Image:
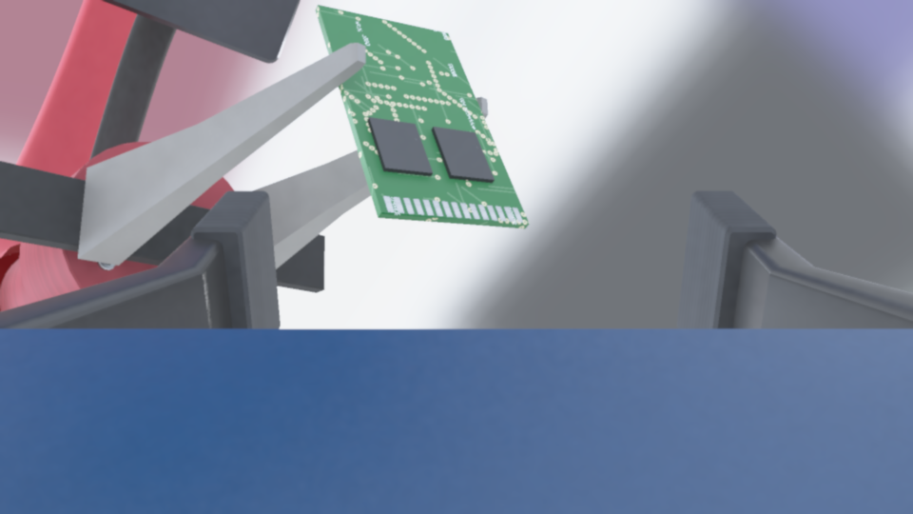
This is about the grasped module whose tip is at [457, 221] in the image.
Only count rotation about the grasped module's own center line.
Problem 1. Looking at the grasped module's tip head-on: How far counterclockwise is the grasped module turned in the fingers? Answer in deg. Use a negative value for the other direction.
13

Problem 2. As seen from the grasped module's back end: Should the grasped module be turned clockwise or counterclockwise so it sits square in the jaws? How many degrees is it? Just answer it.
counterclockwise, 13°

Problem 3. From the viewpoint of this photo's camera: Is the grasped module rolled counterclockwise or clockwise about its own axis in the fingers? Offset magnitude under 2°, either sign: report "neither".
counterclockwise

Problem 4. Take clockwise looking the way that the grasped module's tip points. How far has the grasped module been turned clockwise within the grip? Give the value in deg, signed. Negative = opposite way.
13

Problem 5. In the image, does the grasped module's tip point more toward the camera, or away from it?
toward
